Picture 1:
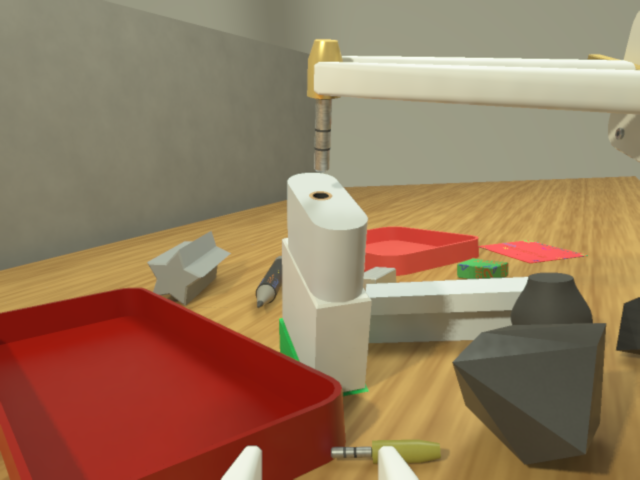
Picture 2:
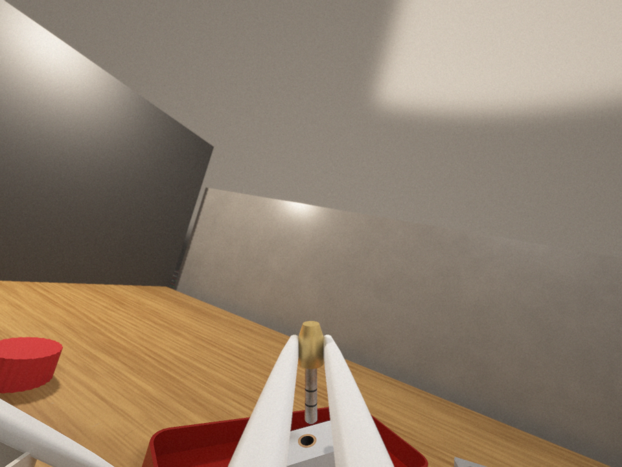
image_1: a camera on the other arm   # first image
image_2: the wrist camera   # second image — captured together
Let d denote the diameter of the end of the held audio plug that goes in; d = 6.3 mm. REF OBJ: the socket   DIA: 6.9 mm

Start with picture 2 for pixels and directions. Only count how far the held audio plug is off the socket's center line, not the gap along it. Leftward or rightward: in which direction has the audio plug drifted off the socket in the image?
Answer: Rightward
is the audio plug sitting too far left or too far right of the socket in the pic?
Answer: too far right
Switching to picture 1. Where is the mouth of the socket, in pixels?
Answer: (320, 195)
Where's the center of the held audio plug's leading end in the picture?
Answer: (321, 170)
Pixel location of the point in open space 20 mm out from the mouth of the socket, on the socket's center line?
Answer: (321, 149)
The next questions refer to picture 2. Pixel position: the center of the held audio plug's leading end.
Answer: (311, 421)
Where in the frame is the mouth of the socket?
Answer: (307, 440)
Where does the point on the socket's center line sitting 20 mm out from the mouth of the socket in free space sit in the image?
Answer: (304, 401)
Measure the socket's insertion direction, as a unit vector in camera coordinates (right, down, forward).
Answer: [0.06, 1.00, -0.01]
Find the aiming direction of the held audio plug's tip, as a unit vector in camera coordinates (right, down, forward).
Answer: [0.00, 1.00, 0.00]
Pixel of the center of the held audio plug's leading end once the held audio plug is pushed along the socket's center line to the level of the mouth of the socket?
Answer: (312, 440)
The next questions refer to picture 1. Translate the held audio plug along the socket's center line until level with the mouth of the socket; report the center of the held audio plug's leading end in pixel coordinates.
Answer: (320, 193)
